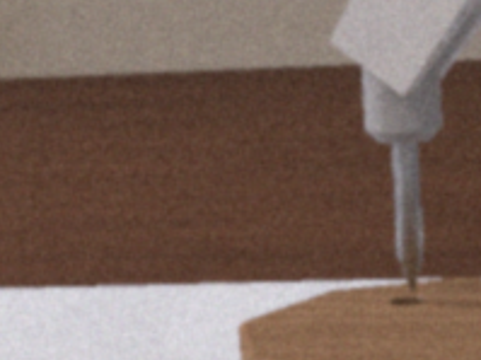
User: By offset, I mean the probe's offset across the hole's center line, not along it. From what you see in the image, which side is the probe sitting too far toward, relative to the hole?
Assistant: The right

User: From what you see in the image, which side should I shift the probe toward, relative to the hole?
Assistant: The left
